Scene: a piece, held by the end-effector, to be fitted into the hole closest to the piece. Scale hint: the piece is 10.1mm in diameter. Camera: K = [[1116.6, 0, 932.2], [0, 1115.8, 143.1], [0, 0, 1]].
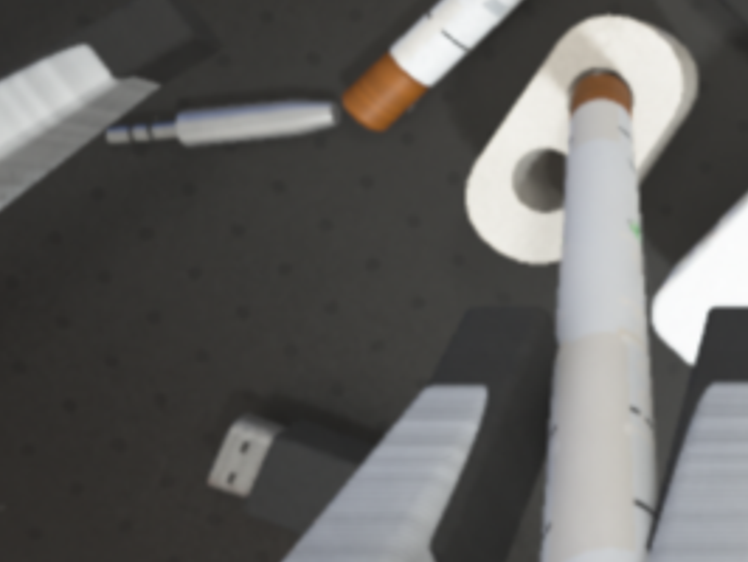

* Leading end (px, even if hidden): (601, 98)
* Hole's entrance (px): (600, 100)
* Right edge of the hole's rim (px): (634, 100)
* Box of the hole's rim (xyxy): [566, 67, 633, 133]
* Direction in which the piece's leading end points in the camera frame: [-0.26, -0.39, 0.88]
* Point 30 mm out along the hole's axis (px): (564, 105)
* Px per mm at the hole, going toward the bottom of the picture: 5.6
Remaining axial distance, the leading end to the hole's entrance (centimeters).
Hard to tell when looking along the axis: probably 0.00 to 0.80 cm. A side view would help.
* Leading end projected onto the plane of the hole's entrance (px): (605, 98)
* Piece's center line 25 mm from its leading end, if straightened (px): (572, 102)
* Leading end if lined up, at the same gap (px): (596, 100)
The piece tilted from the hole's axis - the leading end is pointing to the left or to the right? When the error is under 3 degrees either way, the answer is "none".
Left
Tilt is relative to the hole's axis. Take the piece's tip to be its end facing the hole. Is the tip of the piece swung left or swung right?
It's swung left.
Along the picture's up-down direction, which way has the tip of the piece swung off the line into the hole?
Upward
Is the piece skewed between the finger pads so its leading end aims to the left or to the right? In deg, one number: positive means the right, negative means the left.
-16
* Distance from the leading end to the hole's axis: 0.09 cm
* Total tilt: 22 degrees
